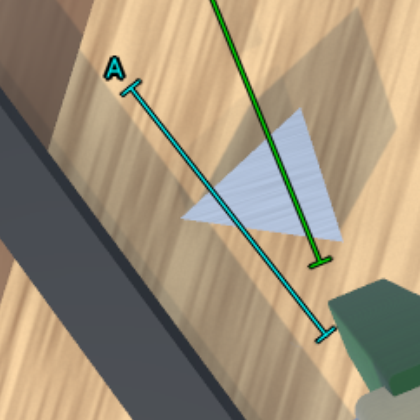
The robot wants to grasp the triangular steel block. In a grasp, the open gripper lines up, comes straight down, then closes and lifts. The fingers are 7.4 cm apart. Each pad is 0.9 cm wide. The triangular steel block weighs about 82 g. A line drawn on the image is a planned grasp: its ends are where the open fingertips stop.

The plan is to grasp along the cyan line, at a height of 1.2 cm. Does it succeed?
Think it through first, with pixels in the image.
Open fingertips: (130, 87) and (325, 334)
Way in: clear.
The fingers overlap it by 0.8 cm from their tips.
Width at the pads: 1.4 cm
Once gripped, the pads press on it about 25° from head-on.
Weight: about 82 g
Center of mass: (274, 190), 1.2 cm horizontally from the middle of where it's gripped
The pads can hold that.
Answer: Yes.
